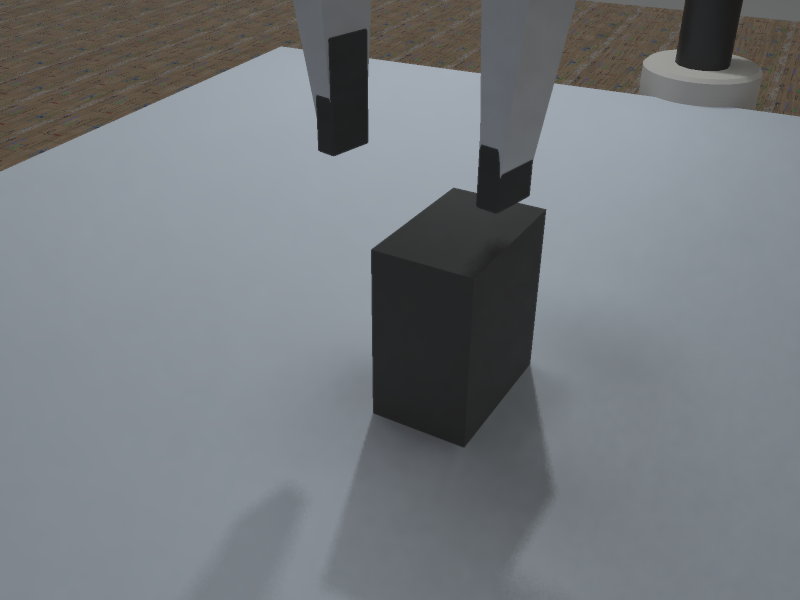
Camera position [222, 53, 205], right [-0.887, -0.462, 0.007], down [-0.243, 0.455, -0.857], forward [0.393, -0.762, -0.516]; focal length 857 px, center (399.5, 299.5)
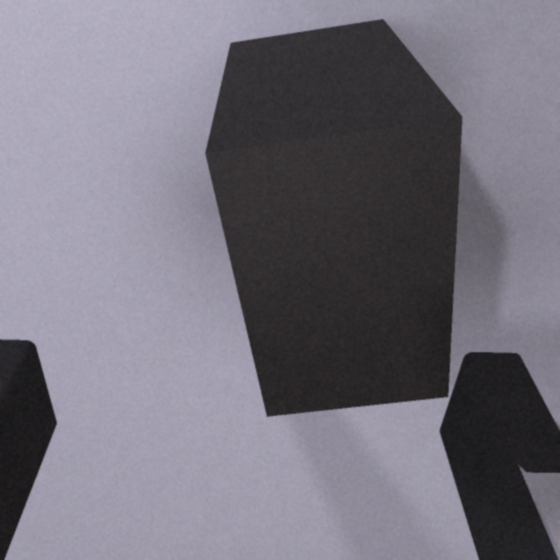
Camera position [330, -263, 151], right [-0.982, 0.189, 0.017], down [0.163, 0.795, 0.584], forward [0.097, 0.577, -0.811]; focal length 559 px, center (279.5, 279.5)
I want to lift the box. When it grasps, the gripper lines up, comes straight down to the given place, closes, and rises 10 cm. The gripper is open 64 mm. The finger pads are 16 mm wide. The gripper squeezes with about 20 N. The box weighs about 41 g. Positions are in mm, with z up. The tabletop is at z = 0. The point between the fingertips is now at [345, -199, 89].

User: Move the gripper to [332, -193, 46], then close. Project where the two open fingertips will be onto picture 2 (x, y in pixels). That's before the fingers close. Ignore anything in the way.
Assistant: [177, 254] and [461, 264]

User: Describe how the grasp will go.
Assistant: It's held firmly, and lifts cleanly.
